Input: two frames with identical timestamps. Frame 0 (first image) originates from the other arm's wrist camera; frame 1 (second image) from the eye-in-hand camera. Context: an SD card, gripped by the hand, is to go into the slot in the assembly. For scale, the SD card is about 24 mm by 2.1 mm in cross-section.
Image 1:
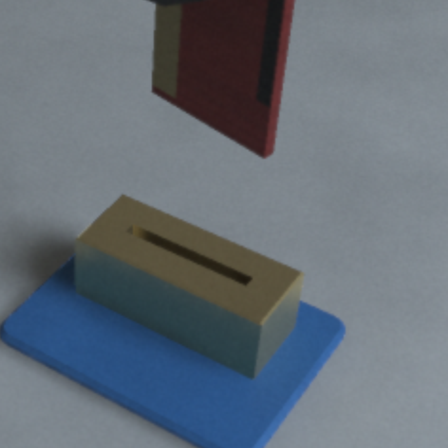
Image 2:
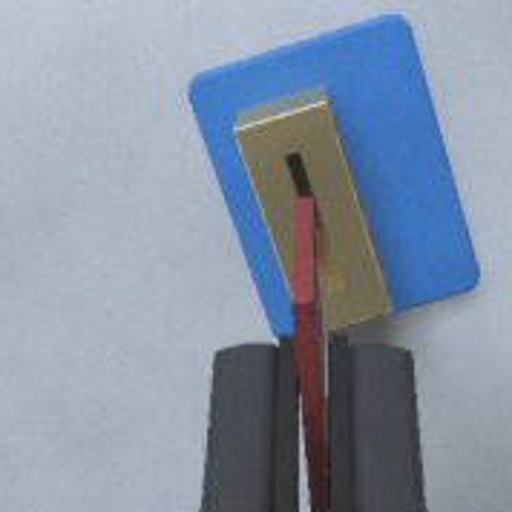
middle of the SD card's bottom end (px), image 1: (210, 122)
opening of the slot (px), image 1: (187, 254)
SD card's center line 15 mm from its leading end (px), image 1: (217, 40)
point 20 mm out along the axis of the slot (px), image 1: (195, 163)
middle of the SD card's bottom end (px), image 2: (311, 284)
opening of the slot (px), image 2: (315, 224)
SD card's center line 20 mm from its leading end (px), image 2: (311, 355)
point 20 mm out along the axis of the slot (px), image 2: (315, 271)
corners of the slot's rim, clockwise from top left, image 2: (284, 156), (299, 151), (344, 289), (330, 293)
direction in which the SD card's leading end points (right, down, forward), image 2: [0.00, -0.29, 0.96]
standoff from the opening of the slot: 29.0 mm
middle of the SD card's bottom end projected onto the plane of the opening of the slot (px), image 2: (311, 213)
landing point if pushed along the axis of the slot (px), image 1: (197, 258)

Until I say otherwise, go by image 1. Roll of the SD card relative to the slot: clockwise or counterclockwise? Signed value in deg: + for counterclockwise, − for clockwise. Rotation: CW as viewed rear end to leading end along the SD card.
-13

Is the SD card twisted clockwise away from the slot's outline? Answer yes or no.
Yes

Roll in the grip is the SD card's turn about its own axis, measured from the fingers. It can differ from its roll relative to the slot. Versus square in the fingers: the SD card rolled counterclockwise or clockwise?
counterclockwise

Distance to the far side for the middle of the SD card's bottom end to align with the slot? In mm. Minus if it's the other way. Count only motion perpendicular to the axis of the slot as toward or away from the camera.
+0.9

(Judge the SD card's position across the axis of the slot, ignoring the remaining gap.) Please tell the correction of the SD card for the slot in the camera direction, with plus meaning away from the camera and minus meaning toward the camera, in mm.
+0.9 mm

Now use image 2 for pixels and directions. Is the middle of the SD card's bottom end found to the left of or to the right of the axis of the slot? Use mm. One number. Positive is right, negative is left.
-0.6

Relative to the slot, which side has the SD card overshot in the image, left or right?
Left
